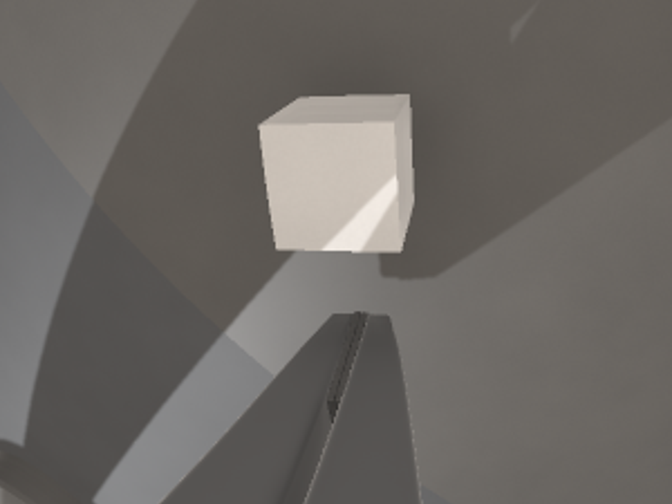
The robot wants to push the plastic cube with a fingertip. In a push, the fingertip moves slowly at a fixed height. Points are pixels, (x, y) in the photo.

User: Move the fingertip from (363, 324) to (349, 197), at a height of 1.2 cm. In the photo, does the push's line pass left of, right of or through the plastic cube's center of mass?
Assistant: Through it

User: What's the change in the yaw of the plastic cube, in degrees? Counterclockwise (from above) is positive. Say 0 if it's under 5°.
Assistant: 0
